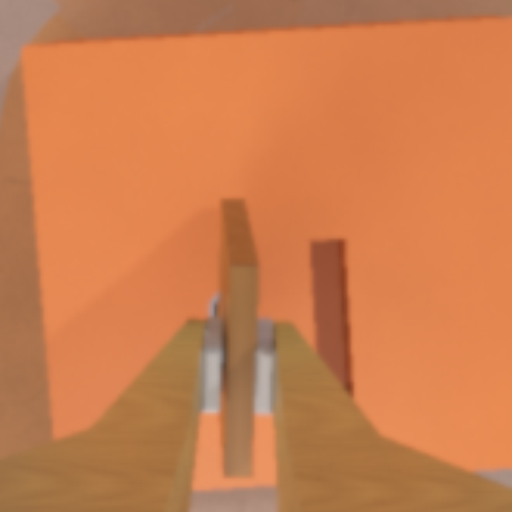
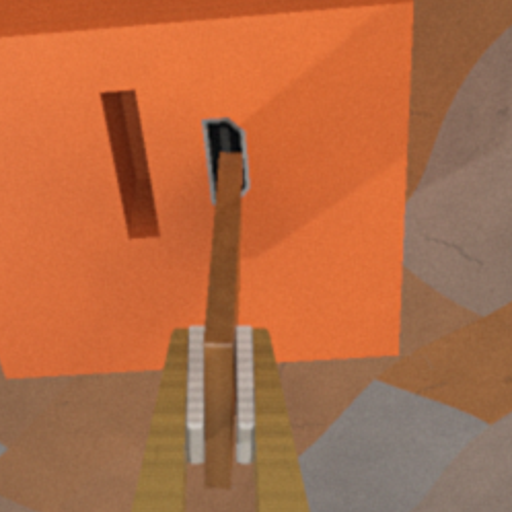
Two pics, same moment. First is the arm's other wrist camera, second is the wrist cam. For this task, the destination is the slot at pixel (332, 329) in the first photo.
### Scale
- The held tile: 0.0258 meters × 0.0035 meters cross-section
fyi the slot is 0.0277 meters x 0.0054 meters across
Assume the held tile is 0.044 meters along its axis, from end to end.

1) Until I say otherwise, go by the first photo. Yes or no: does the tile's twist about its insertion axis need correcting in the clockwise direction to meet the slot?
No

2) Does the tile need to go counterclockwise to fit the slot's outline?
Yes

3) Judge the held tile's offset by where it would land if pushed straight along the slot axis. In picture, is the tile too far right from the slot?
No

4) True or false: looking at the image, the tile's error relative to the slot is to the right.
False

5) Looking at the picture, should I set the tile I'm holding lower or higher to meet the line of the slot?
lower

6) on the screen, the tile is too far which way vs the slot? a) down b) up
b

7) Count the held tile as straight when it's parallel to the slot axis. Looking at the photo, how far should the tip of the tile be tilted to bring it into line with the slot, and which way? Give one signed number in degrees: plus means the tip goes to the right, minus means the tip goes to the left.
2°

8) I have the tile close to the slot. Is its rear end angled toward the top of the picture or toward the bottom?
Bottom
